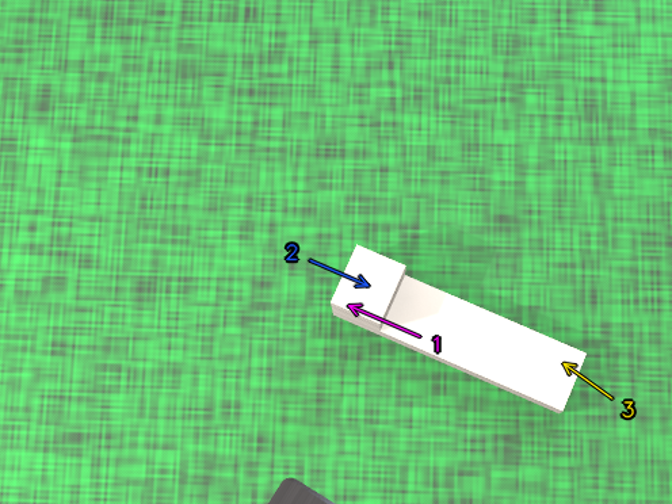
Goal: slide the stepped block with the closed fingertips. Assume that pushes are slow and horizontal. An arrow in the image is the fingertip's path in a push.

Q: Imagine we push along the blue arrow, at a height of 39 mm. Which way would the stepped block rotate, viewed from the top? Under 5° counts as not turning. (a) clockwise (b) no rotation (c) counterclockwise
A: b
